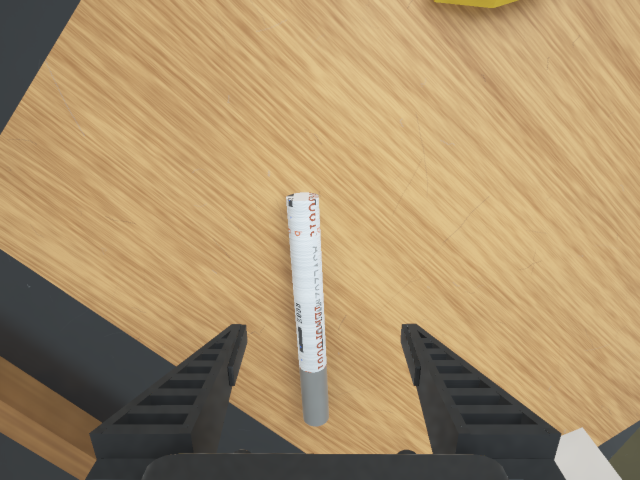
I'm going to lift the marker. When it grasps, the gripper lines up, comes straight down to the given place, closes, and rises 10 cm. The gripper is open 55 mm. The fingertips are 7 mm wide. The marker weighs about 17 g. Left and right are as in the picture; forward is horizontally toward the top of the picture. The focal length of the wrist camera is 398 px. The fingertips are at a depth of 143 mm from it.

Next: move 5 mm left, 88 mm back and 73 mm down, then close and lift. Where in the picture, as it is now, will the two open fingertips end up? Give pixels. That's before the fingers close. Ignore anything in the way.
(268, 385) and (359, 385)

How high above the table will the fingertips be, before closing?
4 mm

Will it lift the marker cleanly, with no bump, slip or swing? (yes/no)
yes
